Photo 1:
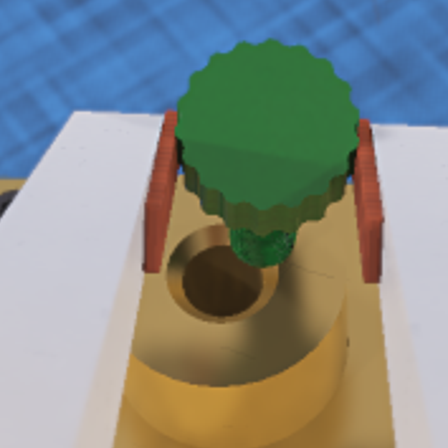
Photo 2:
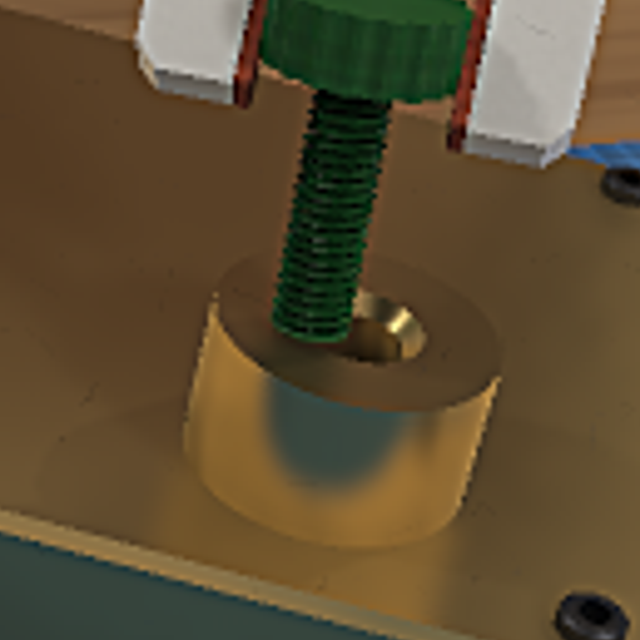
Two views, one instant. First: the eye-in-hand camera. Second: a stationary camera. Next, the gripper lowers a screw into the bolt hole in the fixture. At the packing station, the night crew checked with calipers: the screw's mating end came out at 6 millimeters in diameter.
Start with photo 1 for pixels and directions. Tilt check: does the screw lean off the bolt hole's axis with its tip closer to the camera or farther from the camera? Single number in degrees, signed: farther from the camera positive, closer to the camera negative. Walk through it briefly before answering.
Tip at (263, 237)
20 mm back along its center line: (266, 149)
If it were straight, that would be at (252, 108)
The difference has a component of 39.1 px closer to the camera
At about 10.44 px/mm, that's 39.1 / 10.44 = 3.7 mm
Its tail end leans asin(3.7 / 20) = 11° that way, so its tip points farther from the camera
Answer: 11
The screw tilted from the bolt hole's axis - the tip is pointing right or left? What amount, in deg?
2 degrees left
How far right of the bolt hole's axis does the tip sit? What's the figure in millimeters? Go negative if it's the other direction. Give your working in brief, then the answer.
Tip at (263, 237), bolt hole at (222, 272)
Gap along the axis ≈ 0.7 mm
Pushed straight in, it lands at (263, 241)
Its miss has a component of 44.0 px right
Scale that way ≈ 11.38 px/mm
Offset = 44.0 / 11.38 = 3.9 mm
Answer: 3.9
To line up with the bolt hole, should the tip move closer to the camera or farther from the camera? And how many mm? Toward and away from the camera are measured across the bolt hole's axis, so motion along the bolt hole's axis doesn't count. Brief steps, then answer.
Photo 1: tip at (263, 237), bolt hole at (222, 272)
Photo 2: tip at (309, 327), bolt hole at (359, 325)
Let g be the gap along the axis, d the offset away from photo 1's camera, and s the offset to the right in photo 1
s ≈ 3.9 mm
In photo 1 it looks 2.7 mm out along the axis: 0.5 g + 0.87 d - 0.02 s = 2.7
In photo 2 it looks -1.1 mm out along the axis: 0.86 g - 0.51 d - 0.07 s = -1.1
Solving: g = 0.7 mm, d = 2.8 mm
Answer: 2.8 mm closer
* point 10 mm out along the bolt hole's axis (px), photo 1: (215, 212)
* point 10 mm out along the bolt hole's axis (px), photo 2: (389, 210)
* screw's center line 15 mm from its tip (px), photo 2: (346, 133)
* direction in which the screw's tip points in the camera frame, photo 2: [-0.17, 0.94, 0.29]
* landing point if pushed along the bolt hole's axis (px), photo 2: (307, 335)
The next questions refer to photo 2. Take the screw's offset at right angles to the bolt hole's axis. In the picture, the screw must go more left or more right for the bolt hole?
More right
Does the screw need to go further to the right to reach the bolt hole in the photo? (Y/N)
Y
